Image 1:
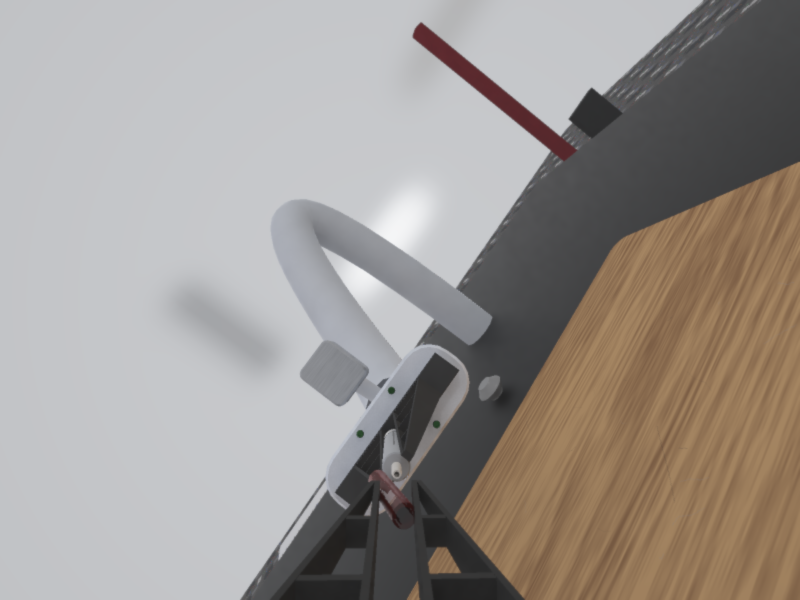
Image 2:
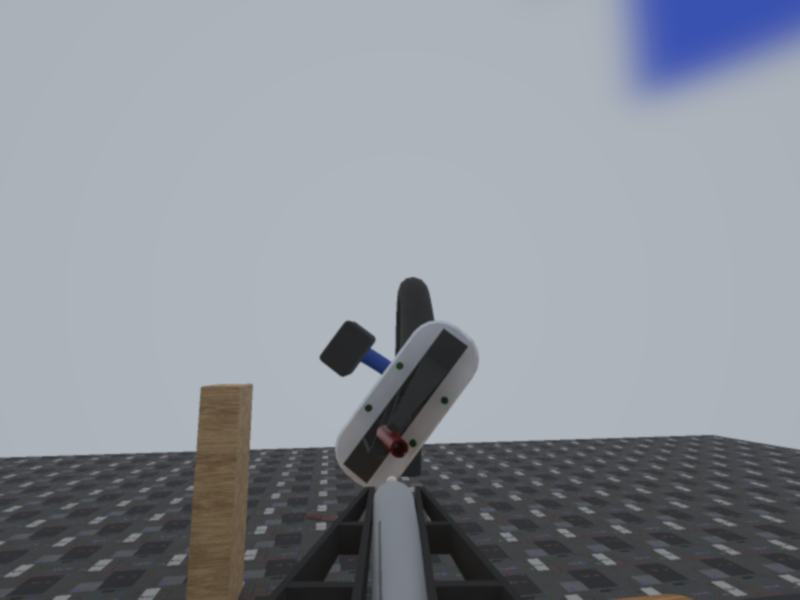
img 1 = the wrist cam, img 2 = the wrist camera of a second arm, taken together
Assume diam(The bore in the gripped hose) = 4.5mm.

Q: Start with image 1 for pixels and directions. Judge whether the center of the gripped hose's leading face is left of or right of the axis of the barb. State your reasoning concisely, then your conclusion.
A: Leading end at [377, 479], barb at [396, 474]
Gap along the axis ≈ 12.6 mm
Pushed straight on, it lands at [378, 471]
Its miss has a component of 18.0 px left
Scale that way ≈ 2.63 px/mm
Offset = 18.0 / 2.63 = 6.8 mm
Final answer: Left
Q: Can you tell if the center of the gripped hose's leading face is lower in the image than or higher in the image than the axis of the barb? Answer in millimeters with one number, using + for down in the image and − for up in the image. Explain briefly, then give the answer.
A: Leading end at [377, 479], barb at [396, 474]
Gap along the axis ≈ 12.6 mm
Pushed straight on, it lands at [378, 471]
Its miss has a component of 2.8 px up in the image
Scale that way ≈ 2.78 px/mm
Offset = 2.8 / 2.78 = 1.0 mm
Final answer: -1.0
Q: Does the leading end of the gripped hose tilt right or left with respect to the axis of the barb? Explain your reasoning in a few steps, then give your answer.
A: Leading end at [377, 479]
30 mm back along its center line: [396, 504]
If it were straight, that would be at [374, 505]
The difference has a component of 21.4 px right
At about 3.54 px/mm, that's 21.4 / 3.54 = 6.0 mm
Its rear end leans asin(6.0 / 30) = 12° that way, so its leading end points left
Final answer: Left
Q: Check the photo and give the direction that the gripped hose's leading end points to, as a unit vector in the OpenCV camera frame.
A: [-0.22, 0.17, 0.96]
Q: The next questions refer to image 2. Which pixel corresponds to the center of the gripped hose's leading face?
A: [399, 448]
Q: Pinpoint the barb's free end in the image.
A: [391, 480]
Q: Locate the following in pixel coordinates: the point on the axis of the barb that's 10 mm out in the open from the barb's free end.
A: [390, 468]
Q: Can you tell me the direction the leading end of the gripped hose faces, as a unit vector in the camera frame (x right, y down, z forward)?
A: [0.17, -0.17, -0.97]
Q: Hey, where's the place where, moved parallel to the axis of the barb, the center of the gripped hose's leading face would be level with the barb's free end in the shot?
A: [401, 461]
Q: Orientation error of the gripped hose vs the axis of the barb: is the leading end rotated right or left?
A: Right
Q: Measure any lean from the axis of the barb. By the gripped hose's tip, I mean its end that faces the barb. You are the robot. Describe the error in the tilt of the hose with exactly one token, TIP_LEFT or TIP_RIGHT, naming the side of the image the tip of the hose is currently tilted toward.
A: TIP_RIGHT
